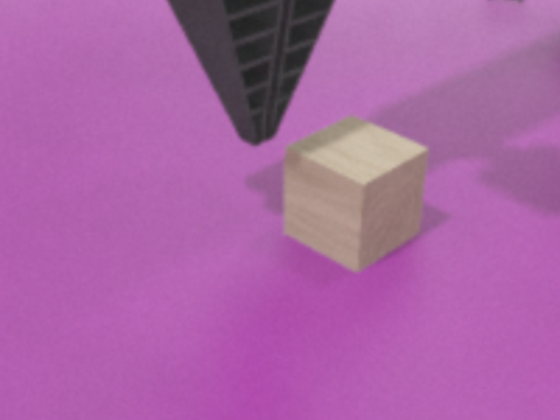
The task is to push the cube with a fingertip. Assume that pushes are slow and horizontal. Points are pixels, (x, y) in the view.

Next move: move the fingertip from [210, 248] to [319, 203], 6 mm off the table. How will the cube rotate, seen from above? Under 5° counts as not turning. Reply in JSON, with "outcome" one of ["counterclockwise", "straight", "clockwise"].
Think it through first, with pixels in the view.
In the view, it goes mostly right.
The center of mass is at [354, 191]. Projected to the push's height, it's at [352, 218].
The push's line passes above the center of mass.
Pushing right, above the center of mass, turns it clockwise.
Answer: {"outcome": "clockwise"}
